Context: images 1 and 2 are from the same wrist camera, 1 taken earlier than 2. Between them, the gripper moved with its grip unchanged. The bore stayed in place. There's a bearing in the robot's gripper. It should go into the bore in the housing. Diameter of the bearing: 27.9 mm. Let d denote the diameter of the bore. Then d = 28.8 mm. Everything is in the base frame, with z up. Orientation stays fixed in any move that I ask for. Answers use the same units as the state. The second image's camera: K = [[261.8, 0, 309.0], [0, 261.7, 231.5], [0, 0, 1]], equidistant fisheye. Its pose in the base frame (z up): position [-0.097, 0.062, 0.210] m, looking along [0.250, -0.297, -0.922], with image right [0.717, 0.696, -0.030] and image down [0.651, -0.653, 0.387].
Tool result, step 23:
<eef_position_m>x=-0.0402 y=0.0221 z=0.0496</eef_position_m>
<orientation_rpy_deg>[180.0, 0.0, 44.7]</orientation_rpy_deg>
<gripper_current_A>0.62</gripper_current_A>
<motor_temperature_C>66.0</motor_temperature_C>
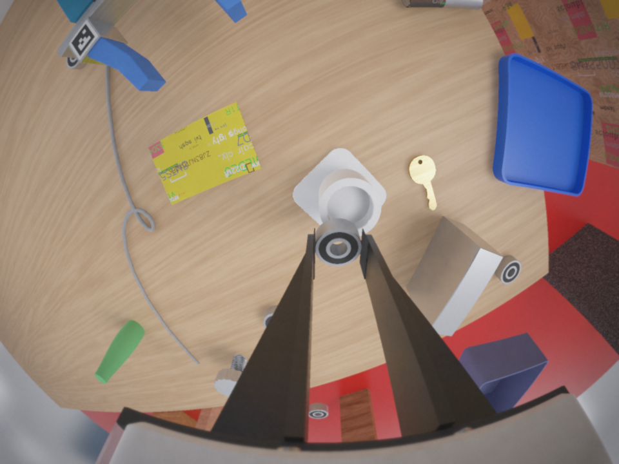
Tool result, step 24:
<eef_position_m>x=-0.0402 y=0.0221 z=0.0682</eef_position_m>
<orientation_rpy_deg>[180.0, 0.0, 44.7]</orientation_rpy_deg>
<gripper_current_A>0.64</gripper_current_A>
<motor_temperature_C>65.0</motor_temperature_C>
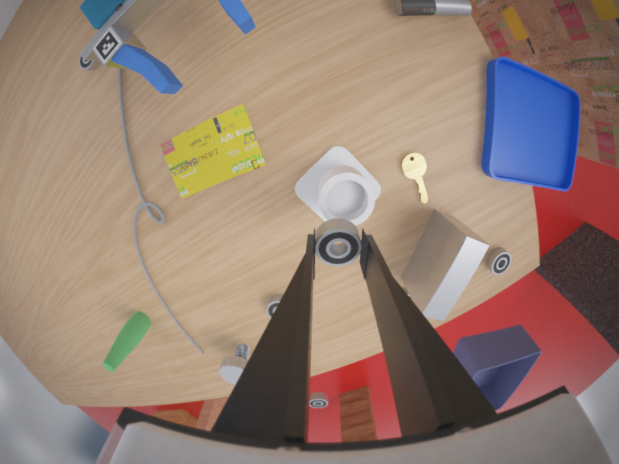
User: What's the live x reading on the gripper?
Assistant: -0.0402
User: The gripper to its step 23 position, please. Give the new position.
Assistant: x=-0.0402 y=0.0221 z=0.0496
